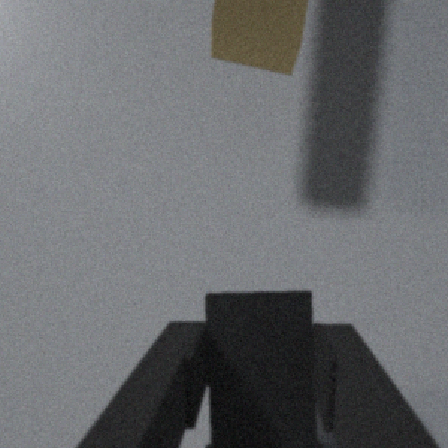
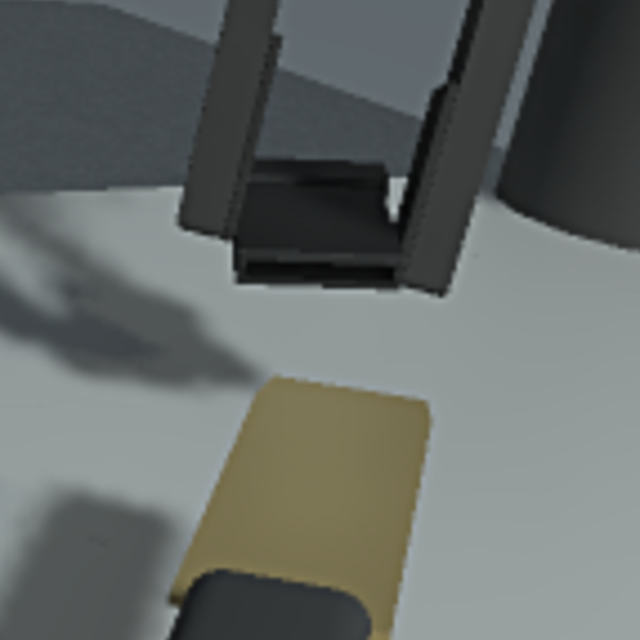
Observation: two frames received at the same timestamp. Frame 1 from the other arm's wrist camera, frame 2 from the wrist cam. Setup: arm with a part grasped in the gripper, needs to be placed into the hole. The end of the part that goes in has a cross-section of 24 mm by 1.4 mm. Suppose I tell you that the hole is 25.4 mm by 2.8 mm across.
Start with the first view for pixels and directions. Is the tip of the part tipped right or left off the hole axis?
left
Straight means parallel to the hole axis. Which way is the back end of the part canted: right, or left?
It's canted right.
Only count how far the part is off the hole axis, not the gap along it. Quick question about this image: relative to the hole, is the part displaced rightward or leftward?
It's displaced rightward.
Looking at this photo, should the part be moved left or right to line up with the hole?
It should be moved left.
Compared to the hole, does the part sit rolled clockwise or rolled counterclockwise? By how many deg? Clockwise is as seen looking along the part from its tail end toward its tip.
clockwise, 2.7°
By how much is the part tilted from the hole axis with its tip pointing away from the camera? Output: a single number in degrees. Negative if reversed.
-2.4
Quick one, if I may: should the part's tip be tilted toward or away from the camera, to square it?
Away
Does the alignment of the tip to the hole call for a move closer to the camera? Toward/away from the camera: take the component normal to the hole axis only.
no
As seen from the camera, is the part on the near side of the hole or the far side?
near
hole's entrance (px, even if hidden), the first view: [257, 292]
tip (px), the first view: [251, 65]
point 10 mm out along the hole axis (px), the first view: [256, 255]
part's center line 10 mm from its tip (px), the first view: [257, 28]
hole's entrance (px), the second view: [319, 271]
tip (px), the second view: [349, 390]
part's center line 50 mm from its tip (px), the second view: [298, 554]
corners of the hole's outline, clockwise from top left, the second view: [245, 259], [395, 265], [393, 282], [244, 276]
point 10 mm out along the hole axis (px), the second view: [323, 291]
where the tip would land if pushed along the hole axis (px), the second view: [320, 255]
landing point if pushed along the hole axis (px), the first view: [260, 291]
